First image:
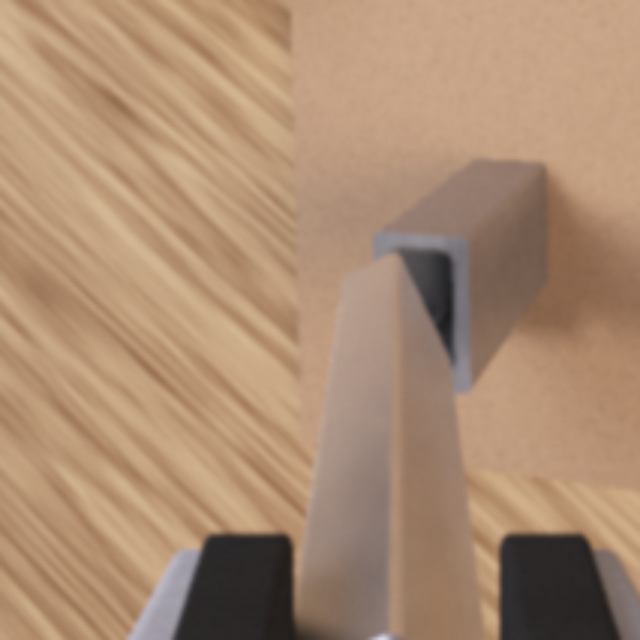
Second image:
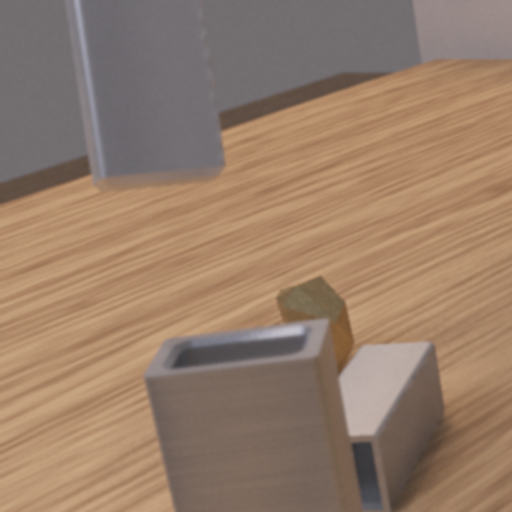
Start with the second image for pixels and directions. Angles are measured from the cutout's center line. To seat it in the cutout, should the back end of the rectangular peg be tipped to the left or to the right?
left
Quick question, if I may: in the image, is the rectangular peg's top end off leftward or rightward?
It is off 3.3° rightward.
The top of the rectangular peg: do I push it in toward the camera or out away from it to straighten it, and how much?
In toward the camera, 19.2 degrees
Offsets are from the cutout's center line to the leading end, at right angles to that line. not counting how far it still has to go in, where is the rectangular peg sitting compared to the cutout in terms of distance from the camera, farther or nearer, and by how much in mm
farther, 6.7 mm
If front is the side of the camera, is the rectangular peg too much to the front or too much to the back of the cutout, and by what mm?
Too much to the back, 6.7 mm.
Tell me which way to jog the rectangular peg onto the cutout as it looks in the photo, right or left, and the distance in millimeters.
Right, 6.5 millimeters
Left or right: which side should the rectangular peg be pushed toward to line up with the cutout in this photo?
right
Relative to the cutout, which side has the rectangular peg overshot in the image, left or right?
Left
